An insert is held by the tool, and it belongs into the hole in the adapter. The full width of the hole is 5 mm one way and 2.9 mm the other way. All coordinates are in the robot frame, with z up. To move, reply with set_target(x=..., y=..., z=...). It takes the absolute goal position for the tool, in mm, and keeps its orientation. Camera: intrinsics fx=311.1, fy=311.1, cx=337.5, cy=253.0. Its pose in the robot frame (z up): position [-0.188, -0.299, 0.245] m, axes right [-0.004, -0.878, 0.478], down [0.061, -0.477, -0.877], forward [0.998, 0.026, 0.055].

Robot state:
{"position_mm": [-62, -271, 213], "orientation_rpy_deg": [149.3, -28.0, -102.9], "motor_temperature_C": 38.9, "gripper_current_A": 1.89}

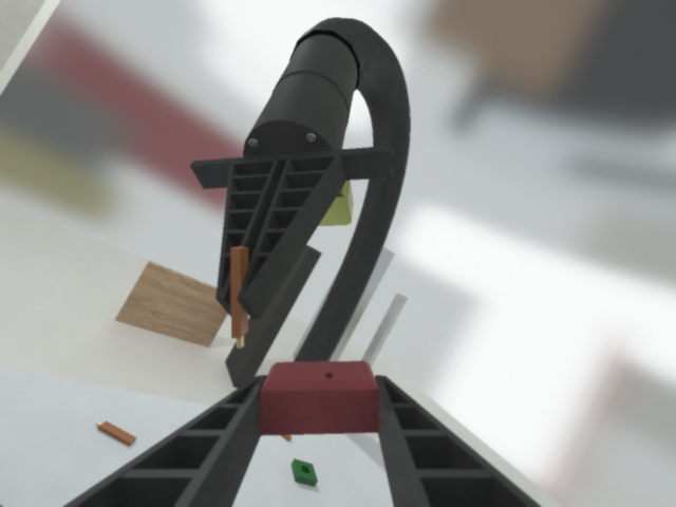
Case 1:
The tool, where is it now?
[-62, -271, 213]
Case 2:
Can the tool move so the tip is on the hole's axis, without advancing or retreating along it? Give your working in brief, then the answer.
Now at [-62, -271, 213]
Move by [-24, -33, 16]
x: -62 - 24 = -86
y: -271 - 33 = -304
z: 213 + 16 = 229
Answer: set_target(x=-86, y=-304, z=229)
